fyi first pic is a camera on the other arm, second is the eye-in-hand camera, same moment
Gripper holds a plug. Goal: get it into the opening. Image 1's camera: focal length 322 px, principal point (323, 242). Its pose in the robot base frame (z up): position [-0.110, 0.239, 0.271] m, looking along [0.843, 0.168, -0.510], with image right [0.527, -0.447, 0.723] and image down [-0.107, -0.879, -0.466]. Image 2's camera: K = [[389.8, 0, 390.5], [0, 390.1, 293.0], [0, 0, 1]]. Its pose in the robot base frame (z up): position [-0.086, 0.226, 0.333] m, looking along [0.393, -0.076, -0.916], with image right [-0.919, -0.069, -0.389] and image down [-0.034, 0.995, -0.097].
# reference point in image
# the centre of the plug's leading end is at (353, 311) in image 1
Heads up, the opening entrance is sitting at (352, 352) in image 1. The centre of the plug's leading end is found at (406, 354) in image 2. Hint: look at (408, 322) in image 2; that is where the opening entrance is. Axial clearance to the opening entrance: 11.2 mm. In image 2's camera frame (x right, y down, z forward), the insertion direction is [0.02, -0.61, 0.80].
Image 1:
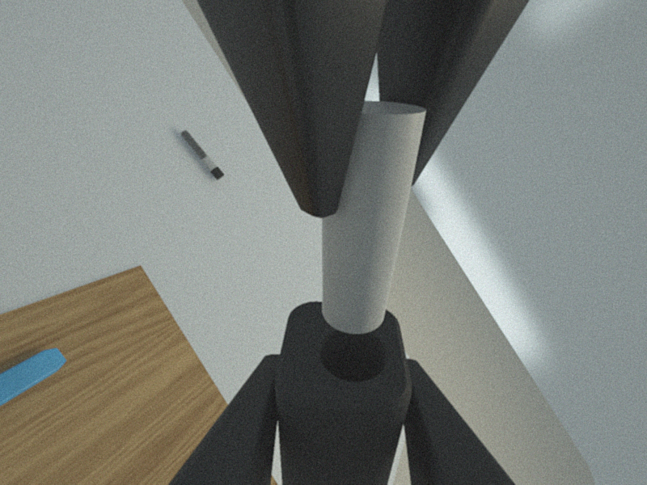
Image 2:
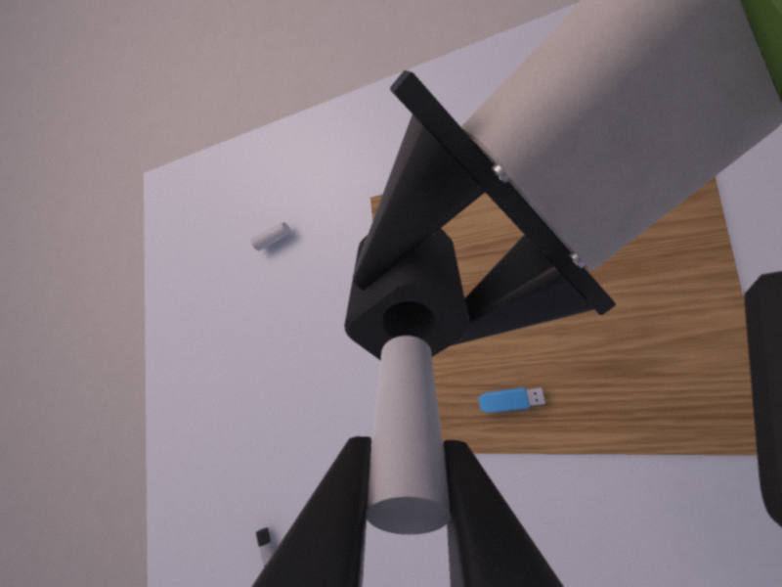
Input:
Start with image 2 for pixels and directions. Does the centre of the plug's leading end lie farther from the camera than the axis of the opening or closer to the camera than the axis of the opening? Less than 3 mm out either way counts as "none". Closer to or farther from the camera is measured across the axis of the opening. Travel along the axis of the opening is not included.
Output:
none
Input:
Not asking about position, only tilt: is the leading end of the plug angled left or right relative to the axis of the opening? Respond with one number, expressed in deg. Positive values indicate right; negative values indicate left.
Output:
0
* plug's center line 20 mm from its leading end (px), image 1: (361, 230)
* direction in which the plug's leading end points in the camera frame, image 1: [-0.03, 0.87, 0.50]
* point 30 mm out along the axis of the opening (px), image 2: (410, 408)
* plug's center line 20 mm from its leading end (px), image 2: (407, 417)
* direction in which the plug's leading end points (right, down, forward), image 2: [0.02, -0.61, 0.80]
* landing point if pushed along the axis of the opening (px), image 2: (406, 326)
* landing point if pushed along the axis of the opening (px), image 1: (349, 346)
